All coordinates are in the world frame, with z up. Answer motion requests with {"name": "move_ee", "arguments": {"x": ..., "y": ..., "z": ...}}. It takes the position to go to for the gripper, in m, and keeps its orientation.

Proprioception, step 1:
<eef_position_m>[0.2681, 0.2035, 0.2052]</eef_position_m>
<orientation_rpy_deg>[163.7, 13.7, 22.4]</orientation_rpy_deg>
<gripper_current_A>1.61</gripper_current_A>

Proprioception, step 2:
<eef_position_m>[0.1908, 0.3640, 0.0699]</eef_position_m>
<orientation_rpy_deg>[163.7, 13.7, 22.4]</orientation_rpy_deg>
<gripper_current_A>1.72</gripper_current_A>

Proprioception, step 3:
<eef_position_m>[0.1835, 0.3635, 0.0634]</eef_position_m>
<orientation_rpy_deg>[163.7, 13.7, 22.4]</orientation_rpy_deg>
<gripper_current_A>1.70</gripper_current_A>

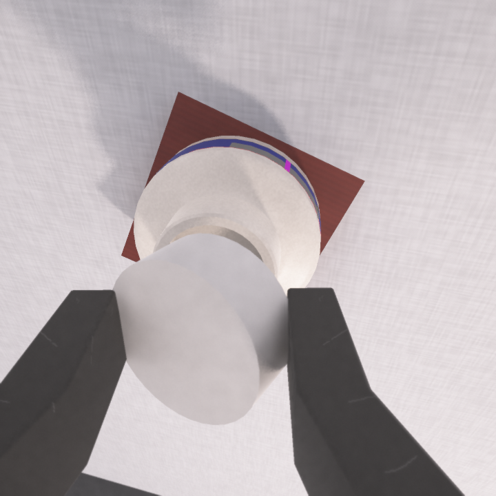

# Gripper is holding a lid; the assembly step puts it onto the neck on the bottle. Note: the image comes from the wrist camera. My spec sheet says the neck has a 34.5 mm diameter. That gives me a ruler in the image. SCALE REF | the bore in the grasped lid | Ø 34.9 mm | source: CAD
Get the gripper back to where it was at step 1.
{"name": "move_ee", "arguments": {"x": 0.2681, "y": 0.2035, "z": 0.2052}}
